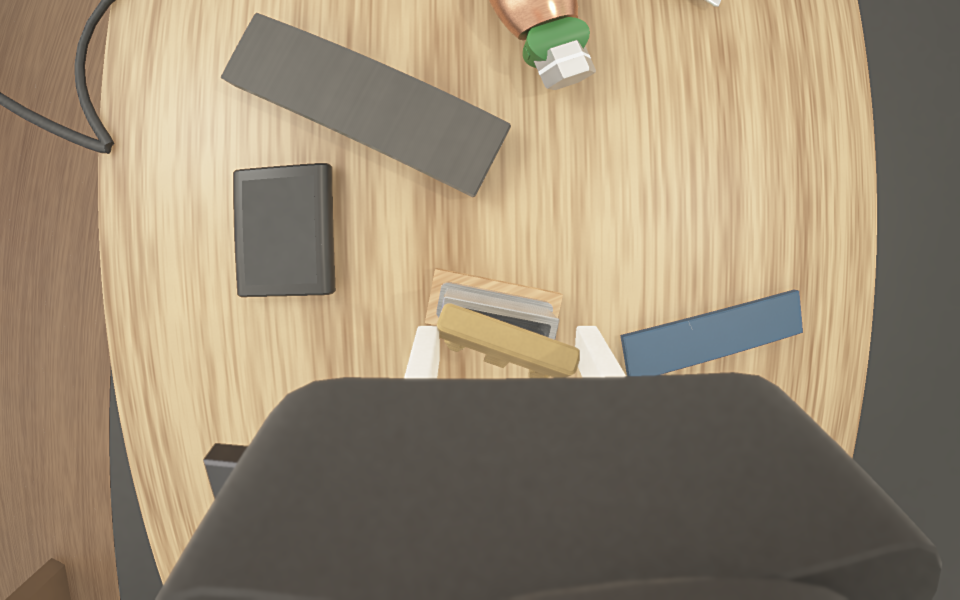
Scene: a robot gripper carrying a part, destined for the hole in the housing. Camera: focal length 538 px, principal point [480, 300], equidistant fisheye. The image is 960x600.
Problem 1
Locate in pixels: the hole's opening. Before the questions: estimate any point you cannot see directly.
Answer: [499, 322]

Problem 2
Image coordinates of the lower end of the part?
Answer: [495, 358]

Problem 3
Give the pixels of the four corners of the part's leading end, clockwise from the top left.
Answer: [453, 335], [541, 366], [537, 380], [448, 349]

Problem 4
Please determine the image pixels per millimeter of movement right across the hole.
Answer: 2.9

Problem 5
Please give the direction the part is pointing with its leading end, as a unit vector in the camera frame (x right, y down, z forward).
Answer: [-0.07, 0.24, 0.97]

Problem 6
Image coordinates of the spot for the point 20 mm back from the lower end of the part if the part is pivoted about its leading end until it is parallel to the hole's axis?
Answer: [499, 374]

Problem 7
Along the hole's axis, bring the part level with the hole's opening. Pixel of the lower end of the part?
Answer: [494, 353]

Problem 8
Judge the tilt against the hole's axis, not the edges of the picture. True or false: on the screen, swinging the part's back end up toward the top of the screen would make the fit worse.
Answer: True

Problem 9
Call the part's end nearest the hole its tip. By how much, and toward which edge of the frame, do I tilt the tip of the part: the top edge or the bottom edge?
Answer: 21° toward the top edge

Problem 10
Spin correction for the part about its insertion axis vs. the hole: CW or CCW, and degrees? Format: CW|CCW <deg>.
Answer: CCW 9

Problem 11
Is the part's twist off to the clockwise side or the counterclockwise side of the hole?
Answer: clockwise

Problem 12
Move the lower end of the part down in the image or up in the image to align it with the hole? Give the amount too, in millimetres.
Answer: 10.8 mm up

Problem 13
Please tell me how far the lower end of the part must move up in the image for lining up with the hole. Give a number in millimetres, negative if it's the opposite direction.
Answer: 10.8

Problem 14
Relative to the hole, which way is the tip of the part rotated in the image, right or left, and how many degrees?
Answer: Left, 2 degrees

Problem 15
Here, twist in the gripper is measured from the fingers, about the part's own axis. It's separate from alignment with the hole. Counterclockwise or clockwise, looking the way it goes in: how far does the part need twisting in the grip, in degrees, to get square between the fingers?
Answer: counterclockwise, 19 degrees

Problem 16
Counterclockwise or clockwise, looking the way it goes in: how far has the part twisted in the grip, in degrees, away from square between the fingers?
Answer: clockwise, 19 degrees
